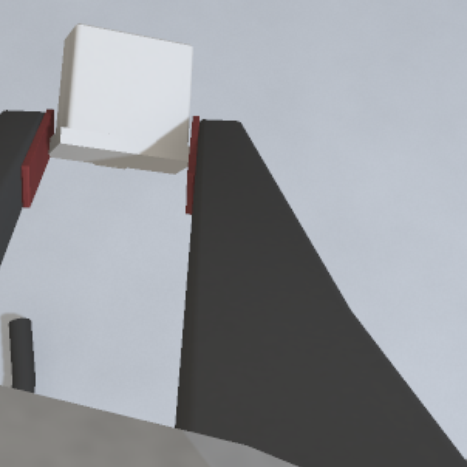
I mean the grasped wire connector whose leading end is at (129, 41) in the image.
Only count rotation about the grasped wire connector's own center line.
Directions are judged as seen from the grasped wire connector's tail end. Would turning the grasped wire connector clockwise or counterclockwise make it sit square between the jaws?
Counterclockwise

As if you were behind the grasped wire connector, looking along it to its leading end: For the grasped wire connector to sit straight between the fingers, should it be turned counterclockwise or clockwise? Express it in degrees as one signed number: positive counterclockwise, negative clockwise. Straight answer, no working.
21.4
